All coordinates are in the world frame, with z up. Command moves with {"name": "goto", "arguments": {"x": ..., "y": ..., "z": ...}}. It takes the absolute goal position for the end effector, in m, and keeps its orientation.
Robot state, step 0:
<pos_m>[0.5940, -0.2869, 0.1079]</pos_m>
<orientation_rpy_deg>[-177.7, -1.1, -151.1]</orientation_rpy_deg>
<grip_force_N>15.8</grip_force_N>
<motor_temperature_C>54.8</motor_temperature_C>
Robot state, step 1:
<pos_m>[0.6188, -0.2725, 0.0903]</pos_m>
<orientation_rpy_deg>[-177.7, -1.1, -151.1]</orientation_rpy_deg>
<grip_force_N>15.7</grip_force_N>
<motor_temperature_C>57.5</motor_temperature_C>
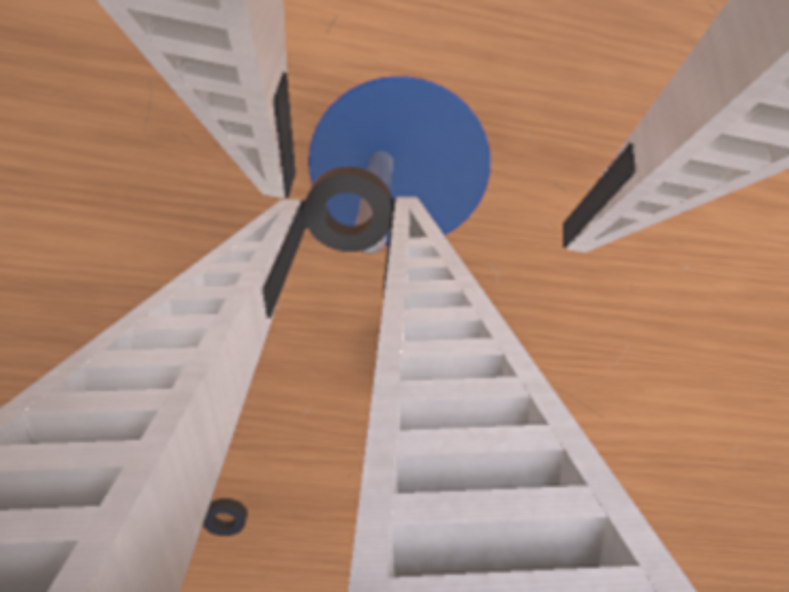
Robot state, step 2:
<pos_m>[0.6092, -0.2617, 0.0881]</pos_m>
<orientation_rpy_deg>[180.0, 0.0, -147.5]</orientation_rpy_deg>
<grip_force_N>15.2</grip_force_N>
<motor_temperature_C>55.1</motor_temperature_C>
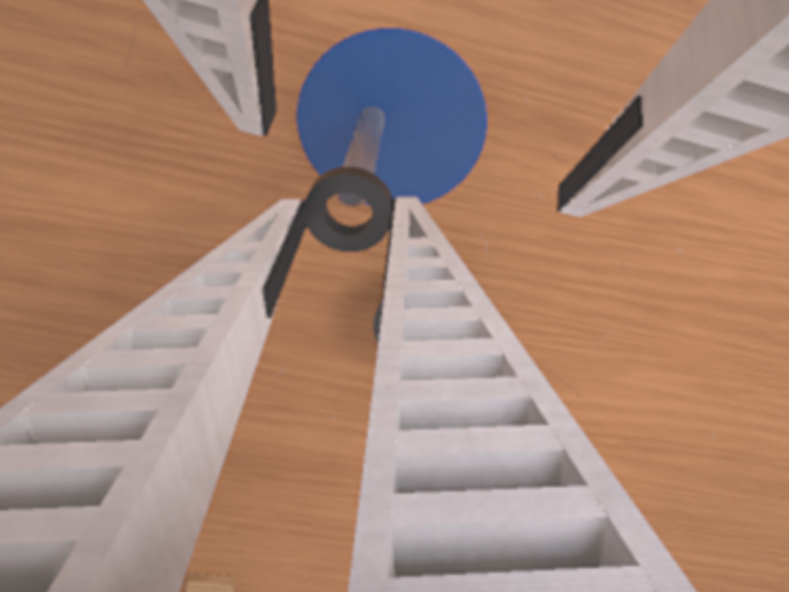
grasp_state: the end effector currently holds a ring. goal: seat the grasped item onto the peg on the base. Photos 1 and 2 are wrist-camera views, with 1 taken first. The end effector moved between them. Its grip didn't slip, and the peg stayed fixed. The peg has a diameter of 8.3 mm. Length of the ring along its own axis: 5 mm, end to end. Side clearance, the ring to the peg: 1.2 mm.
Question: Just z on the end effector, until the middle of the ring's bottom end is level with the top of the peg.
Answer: {"name": "goto", "arguments": {"x": 0.6092, "y": -0.2617, "z": 0.0824}}
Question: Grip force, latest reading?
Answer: 15.2 N
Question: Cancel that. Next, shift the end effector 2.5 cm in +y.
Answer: {"name": "goto", "arguments": {"x": 0.6092, "y": -0.2367, "z": 0.0881}}
